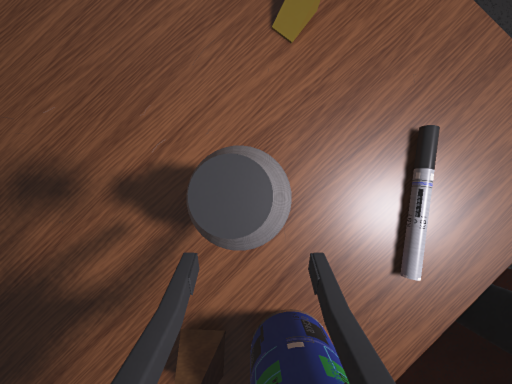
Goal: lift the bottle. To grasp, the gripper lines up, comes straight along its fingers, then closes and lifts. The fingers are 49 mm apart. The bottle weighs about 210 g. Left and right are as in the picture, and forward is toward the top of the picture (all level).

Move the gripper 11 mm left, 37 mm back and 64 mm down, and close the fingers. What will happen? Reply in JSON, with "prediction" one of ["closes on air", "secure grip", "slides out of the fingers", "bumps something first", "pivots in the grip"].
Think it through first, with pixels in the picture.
Open fingertips: (201, 292) and (272, 292)
Their height above the table: 64 mm
Way in: clear.
Between the pads: nothing. They close 39 mm to the side of it.
Answer: {"prediction": "closes on air"}

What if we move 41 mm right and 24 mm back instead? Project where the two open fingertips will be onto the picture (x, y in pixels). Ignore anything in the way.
(290, 316) and (401, 316)

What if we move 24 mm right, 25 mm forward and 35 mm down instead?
(253, 203) and (336, 203)

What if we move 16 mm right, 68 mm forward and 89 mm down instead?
(243, 149) and (304, 149)

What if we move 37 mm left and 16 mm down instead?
(133, 253) and (230, 253)

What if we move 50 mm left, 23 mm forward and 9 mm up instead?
(70, 209) and (191, 209)

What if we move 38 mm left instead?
(111, 261) and (222, 261)

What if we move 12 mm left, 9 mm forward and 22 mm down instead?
(185, 233) and (277, 233)
